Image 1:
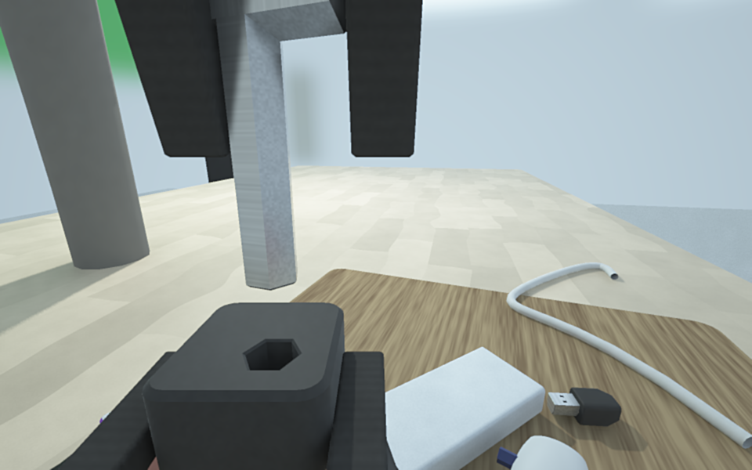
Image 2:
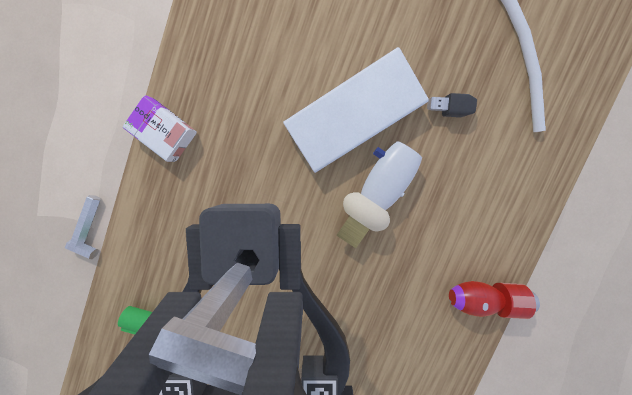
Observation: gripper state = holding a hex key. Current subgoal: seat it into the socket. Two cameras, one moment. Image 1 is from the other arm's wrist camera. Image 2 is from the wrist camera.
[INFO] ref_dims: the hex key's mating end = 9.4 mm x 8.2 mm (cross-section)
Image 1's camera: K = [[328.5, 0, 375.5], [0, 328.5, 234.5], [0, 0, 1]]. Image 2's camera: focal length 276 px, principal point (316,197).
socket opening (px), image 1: (272,353)
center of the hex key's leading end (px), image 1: (273,280)
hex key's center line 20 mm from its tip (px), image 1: (263,164)
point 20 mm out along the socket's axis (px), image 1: (262,251)
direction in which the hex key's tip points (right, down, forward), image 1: [0.00, 0.97, 0.26]
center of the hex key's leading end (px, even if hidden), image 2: (240,274)
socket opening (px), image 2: (246,260)
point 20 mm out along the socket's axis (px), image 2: (231,279)
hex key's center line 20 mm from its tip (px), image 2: (220,299)
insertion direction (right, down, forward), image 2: [0.01, -0.08, 1.00]
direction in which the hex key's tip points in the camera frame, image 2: [0.01, -0.08, 1.00]
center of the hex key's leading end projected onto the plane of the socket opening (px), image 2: (250,261)
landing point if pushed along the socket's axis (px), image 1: (279,354)
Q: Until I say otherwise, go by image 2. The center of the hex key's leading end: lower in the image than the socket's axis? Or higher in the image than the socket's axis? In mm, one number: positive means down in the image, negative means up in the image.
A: +0.3
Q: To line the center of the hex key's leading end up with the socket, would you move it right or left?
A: left
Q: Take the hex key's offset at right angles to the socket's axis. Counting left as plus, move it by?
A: 1.6 mm
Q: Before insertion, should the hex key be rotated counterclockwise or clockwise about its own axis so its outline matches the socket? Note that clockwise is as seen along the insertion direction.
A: counterclockwise
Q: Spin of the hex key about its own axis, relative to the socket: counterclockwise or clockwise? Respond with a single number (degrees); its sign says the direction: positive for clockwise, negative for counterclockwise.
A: +19
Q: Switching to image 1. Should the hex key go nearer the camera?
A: No
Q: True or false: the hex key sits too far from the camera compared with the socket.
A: False
